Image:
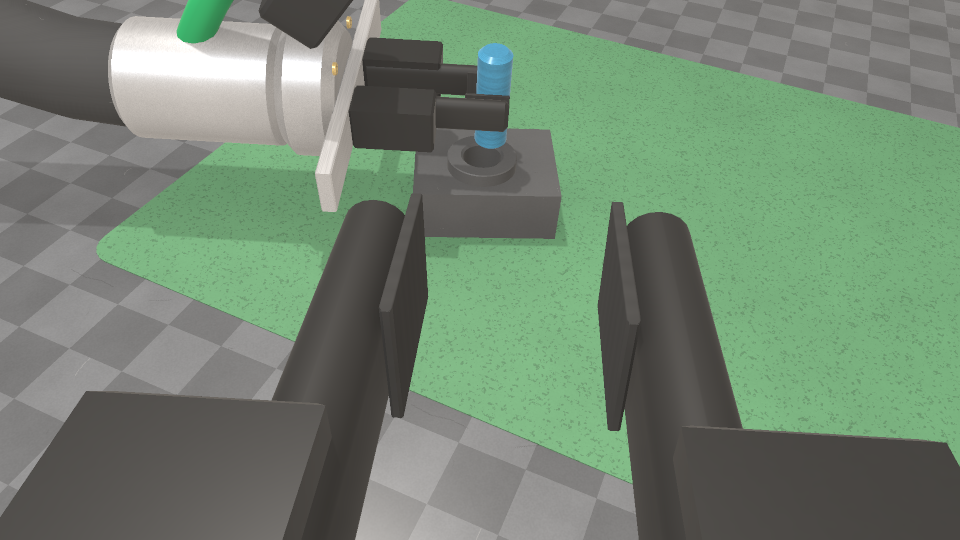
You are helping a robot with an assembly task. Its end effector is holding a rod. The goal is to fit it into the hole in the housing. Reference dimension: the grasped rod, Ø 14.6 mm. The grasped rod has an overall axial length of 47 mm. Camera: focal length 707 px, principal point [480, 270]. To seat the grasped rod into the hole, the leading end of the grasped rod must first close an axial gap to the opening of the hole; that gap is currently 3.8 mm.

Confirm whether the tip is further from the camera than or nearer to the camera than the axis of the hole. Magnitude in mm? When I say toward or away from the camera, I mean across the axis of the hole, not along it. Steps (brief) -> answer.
Tip at [490, 141], hole at [482, 154]
Gap along the axis ≈ 3.8 mm
Pushed straight in, it lands at [489, 148]
Its miss has a component of 6.8 px further from the camera
Scale that way ≈ 1.27 px/mm
Offset = 6.8 / 1.27 = 5.4 mm
Answer: Further, 5.4 mm

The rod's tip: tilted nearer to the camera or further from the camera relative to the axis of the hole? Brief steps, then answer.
If it were straight, the rod would be seen about 56° from end-on
It's seen about 51° from end-on
Its upper end leans 56 - 51 = 5° nearer to the camera, so its tip points further from the camera
Answer: Further
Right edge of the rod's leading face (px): [501, 142]
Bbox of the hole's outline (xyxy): [463, 143, 501, 166]
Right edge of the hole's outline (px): [501, 155]
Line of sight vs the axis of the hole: 54 deg
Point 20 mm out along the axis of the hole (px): [484, 117]
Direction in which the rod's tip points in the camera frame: [-0.04, 0.64, 0.76]
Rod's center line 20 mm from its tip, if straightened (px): [492, 103]
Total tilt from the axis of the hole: 5 deg
